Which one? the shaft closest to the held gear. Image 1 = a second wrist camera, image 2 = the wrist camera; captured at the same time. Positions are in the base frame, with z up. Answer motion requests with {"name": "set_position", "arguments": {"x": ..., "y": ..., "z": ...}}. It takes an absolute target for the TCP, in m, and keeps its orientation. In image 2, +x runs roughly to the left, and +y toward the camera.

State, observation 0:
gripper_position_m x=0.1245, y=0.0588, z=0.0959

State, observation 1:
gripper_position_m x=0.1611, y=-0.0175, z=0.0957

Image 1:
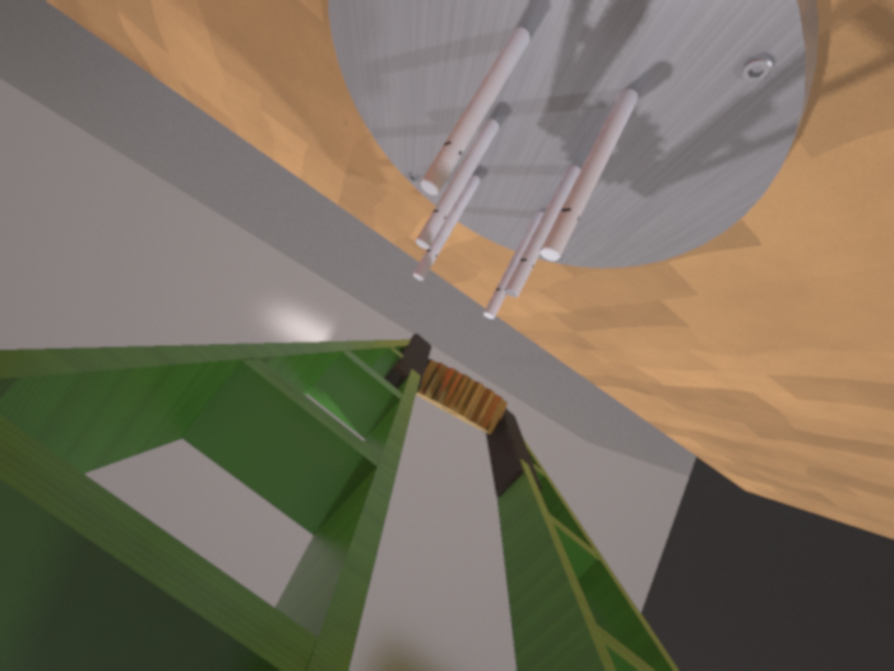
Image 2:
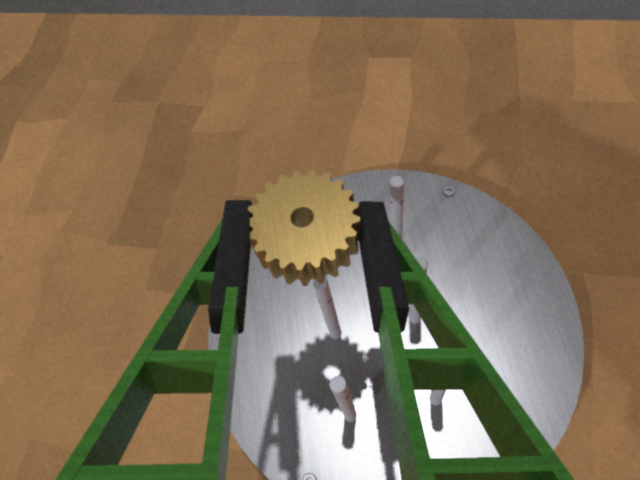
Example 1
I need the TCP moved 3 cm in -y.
{"name": "set_position", "arguments": {"x": 0.1611, "y": -0.0475, "z": 0.0957}}
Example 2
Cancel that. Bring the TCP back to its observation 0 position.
{"name": "set_position", "arguments": {"x": 0.1245, "y": 0.0588, "z": 0.0959}}
